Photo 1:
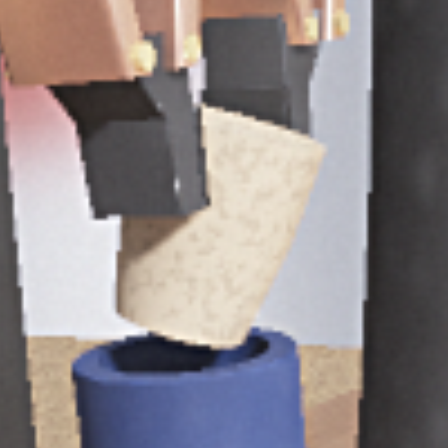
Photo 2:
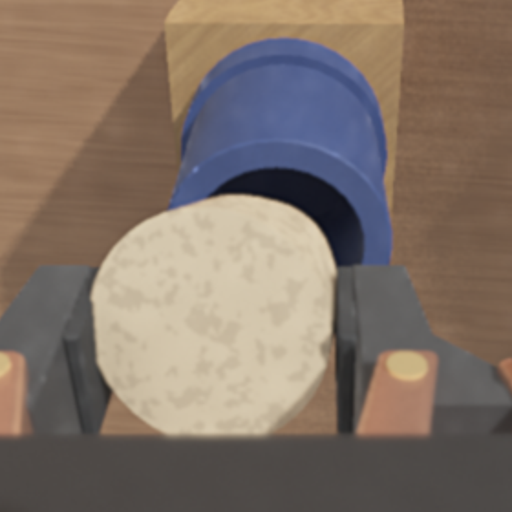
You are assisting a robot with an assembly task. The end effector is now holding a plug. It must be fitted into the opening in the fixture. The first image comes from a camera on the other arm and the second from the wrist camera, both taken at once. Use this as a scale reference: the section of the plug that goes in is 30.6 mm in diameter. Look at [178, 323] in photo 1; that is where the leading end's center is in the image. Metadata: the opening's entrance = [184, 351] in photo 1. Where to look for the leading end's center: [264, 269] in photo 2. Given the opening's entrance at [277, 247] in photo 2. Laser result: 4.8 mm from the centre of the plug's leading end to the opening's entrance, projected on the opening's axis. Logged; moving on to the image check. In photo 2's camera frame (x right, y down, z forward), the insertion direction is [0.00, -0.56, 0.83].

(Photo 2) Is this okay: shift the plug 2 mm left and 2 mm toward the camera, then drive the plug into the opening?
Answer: No. That move goes the wrong way. Tilt the plug's tail end 10 degrees right and 18 degrees away from the camera, pivoting on its leading end. Move the plug 2 mm right and 2 mm toward the camera. Then push it straight in.
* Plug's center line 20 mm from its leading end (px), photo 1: [207, 219]
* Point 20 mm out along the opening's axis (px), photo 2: [273, 309]
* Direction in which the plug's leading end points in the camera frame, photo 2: [0.14, -0.26, 0.96]
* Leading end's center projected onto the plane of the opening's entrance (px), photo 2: [265, 255]
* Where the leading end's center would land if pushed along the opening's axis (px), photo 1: [181, 348]
